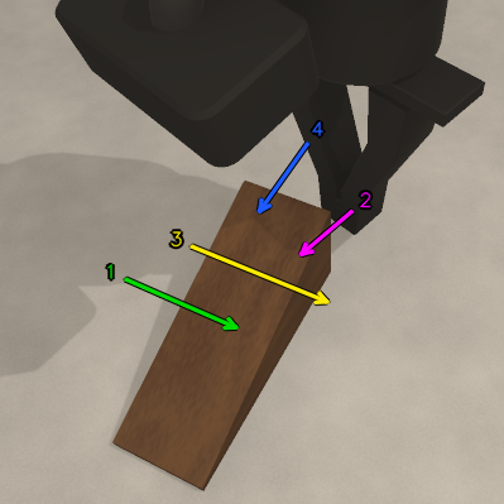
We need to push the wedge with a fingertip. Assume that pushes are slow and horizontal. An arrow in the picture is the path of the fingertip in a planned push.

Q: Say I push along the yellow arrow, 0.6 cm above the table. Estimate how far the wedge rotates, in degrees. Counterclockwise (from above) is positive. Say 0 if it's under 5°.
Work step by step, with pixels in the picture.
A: The push goes from (191, 246) to (326, 301).
In the picture, it goes mostly right.
The center of mass is at (247, 303). Projected to the push's height, it's at (249, 313).
The push's line passes above the center of mass.
Pushing right, above the center of mass, turns it clockwise.
Answer: -56
